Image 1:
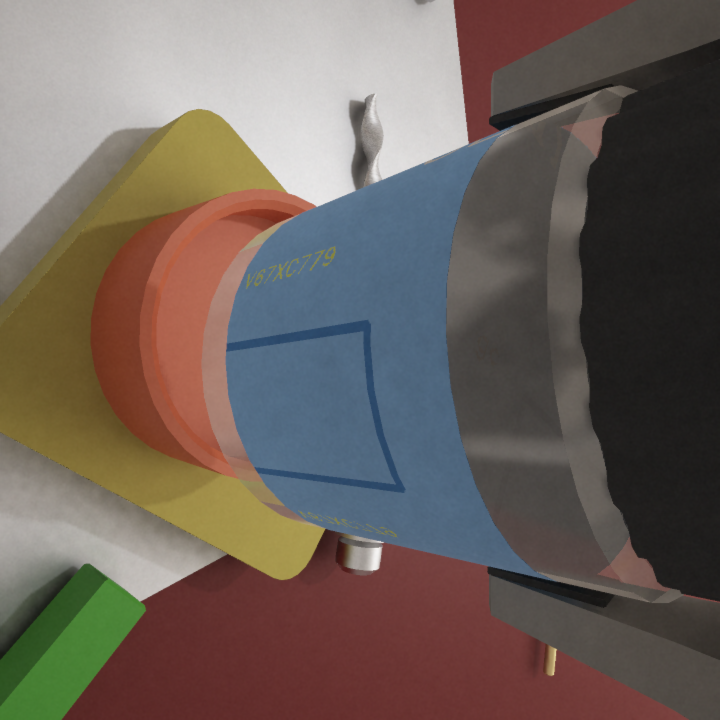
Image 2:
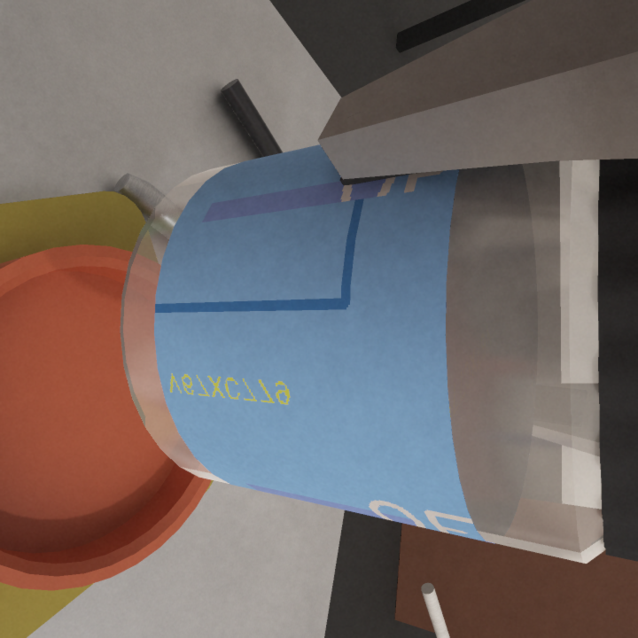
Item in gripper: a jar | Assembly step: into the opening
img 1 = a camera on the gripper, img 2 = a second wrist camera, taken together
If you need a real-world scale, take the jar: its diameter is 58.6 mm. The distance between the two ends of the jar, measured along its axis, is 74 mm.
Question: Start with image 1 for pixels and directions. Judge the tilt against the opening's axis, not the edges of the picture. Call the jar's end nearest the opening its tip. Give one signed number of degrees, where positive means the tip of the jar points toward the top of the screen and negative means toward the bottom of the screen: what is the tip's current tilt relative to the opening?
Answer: -6
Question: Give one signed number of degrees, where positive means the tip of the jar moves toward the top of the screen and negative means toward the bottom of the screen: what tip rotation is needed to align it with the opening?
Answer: 6
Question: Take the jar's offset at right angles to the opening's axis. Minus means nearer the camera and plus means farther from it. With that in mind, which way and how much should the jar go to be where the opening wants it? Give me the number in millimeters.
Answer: +16.8 mm
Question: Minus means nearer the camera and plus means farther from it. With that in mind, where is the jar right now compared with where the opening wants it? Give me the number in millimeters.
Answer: -16.8 mm
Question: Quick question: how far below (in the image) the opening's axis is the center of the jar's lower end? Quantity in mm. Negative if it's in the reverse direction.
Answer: 6.9
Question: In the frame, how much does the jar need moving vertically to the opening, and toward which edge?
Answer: 6.9 mm, toward the top edge
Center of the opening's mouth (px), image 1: [282, 336]
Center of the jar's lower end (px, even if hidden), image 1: [334, 369]
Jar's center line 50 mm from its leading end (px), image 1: [587, 347]
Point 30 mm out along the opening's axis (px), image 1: [361, 336]
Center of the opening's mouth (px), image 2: [110, 408]
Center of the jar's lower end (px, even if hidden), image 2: [243, 324]
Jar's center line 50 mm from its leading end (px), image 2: [513, 324]
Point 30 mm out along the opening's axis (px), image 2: [194, 415]
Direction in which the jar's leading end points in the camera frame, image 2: [-0.85, 0.01, 0.52]
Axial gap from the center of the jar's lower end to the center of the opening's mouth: 39.9 mm
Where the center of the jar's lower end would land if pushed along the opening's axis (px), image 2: [125, 333]
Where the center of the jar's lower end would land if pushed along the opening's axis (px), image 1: [225, 362]
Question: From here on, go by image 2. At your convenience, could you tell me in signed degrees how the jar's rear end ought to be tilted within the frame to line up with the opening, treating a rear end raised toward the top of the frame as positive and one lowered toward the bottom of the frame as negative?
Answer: +3°
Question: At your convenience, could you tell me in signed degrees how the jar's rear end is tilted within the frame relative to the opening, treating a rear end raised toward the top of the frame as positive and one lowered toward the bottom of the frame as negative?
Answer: -3°
